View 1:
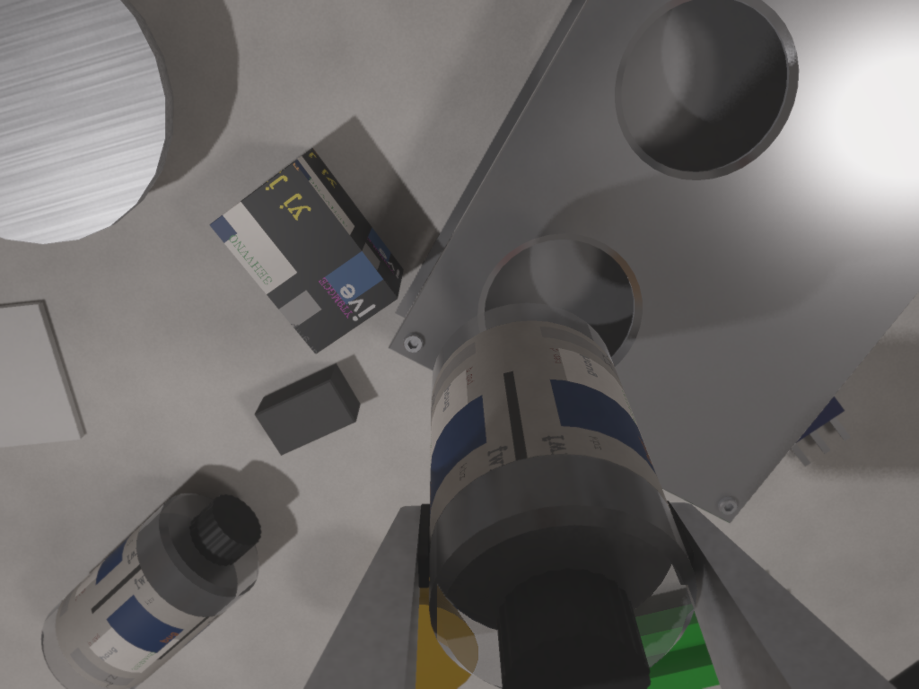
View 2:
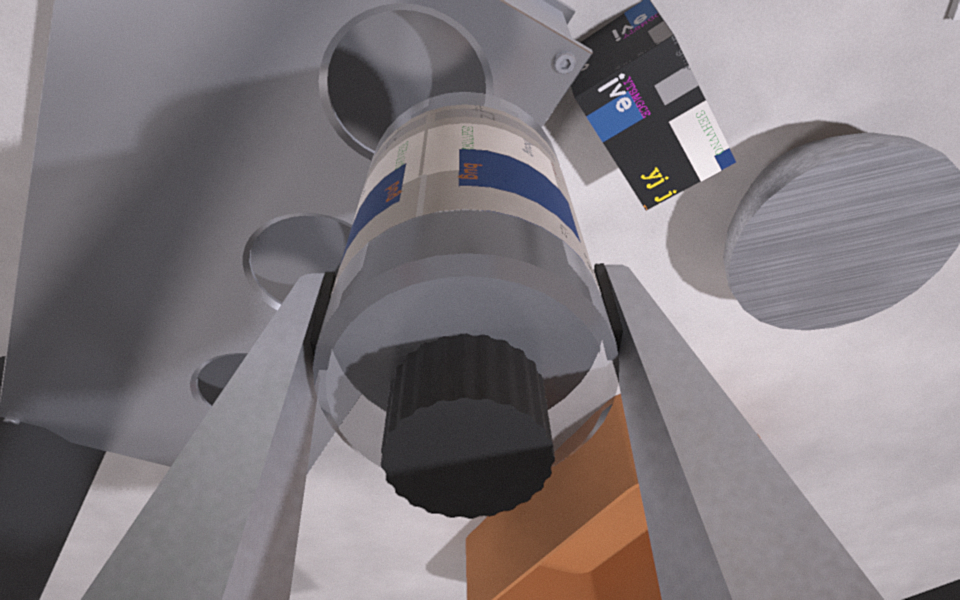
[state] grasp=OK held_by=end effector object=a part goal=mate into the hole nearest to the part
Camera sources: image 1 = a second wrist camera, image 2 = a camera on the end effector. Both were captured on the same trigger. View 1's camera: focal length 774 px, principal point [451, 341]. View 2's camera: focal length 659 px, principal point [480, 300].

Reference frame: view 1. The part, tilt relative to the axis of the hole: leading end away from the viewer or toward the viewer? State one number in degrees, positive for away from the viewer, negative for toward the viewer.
-8
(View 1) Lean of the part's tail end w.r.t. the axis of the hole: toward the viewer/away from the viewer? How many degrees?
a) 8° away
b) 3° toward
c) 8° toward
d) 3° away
a
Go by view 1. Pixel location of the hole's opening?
[559, 314]
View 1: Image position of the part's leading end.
[521, 379]
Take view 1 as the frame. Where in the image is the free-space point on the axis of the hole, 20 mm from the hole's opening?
[569, 339]
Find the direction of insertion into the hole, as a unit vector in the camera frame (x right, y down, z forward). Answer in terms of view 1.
[0.00, -0.36, 0.93]
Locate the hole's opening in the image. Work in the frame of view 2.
[407, 93]
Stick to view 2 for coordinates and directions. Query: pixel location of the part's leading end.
[465, 183]
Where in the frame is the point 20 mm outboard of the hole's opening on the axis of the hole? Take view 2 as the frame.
[403, 128]
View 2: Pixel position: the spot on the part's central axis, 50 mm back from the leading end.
[466, 312]
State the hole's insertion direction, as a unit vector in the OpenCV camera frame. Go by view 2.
[-0.04, -0.67, 0.74]
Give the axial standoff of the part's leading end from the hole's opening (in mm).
46.4 mm
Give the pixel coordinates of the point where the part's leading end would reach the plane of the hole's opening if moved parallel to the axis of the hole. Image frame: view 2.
[462, 93]
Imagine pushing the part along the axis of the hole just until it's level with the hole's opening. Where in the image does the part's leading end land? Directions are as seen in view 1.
[507, 314]
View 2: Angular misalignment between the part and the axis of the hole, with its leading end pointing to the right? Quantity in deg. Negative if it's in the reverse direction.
+1
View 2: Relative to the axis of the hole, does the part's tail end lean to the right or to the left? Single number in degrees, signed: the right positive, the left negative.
-1
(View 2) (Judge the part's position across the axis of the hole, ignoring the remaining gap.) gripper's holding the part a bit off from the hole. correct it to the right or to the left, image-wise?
to the left
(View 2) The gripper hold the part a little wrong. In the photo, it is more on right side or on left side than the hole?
Right side
